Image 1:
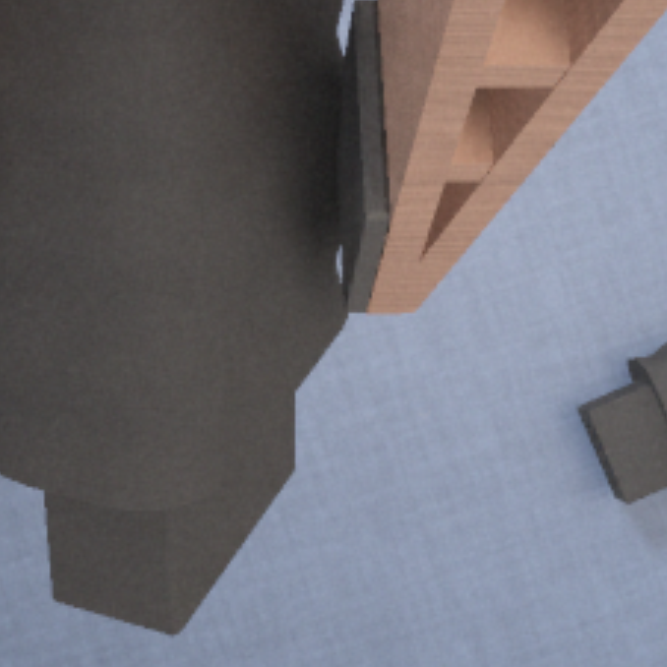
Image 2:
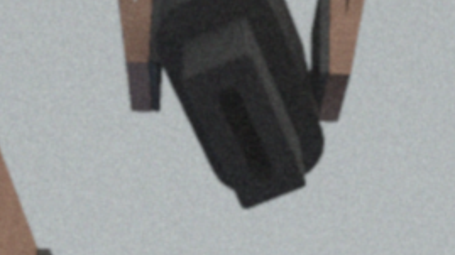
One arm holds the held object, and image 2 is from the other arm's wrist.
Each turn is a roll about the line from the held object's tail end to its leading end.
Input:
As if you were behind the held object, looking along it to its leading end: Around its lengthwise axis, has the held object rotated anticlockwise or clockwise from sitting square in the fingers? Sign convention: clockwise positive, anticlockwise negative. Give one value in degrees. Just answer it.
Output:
+26
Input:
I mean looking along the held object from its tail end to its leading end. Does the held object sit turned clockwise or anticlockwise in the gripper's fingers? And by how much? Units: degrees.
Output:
26° clockwise
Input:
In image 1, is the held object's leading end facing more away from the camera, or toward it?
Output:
away
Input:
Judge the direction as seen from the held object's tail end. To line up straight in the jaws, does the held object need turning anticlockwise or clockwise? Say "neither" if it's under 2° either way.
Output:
anticlockwise
